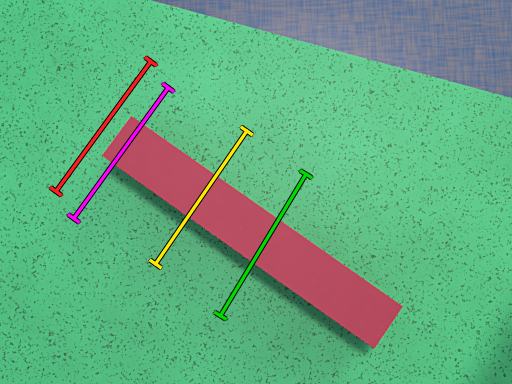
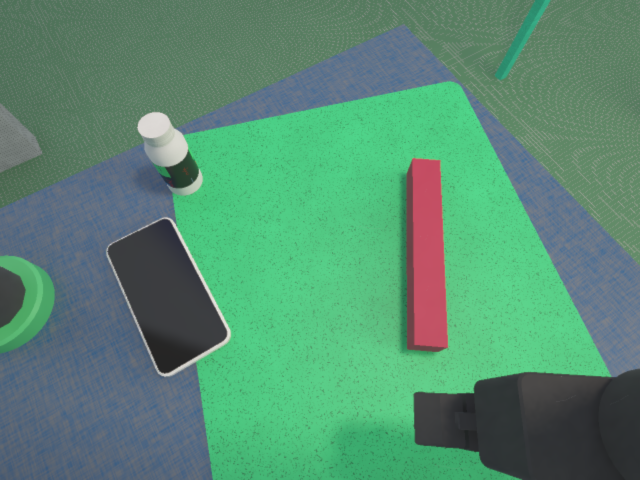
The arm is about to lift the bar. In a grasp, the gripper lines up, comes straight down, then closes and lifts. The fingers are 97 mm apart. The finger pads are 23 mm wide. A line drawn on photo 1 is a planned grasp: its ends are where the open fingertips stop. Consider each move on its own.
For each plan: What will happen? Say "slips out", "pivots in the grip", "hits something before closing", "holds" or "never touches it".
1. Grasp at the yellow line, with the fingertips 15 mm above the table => holds
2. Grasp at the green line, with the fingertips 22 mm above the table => holds
